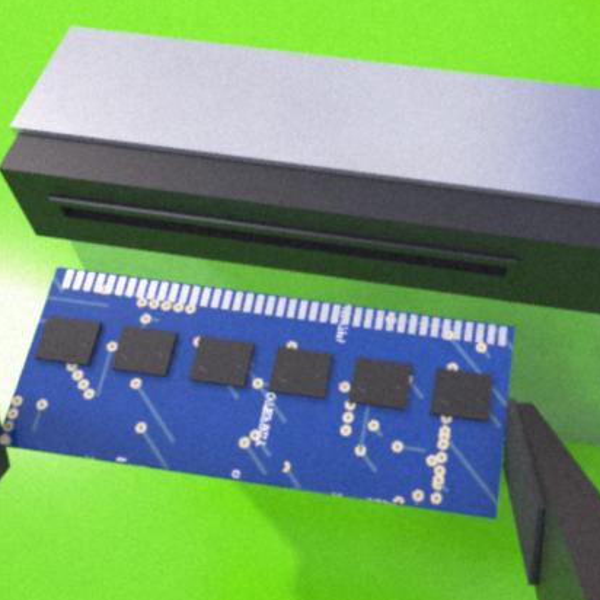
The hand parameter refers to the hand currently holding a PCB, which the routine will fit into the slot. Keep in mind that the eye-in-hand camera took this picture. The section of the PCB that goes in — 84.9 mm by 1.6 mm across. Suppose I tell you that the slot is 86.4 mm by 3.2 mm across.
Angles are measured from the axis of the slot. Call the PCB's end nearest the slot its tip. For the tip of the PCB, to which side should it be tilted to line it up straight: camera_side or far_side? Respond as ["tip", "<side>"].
["tip", "far_side"]
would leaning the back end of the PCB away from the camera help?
no
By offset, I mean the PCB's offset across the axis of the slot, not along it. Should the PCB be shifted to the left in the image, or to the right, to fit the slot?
It should be shifted to the left.
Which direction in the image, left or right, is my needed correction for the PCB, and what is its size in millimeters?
Left, 3.4 mm
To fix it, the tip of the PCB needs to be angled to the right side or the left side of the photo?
It needs to be angled to the right side.
